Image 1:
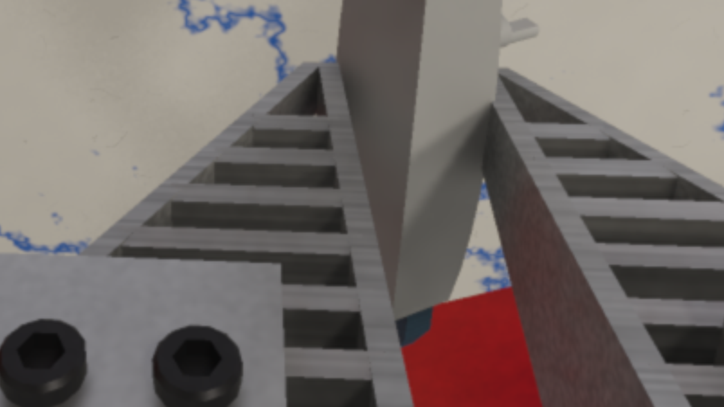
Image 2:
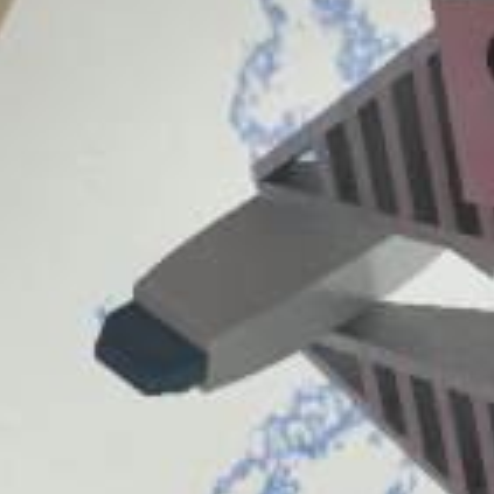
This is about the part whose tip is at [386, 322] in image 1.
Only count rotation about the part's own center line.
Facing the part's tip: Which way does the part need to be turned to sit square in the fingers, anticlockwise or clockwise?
anticlockwise
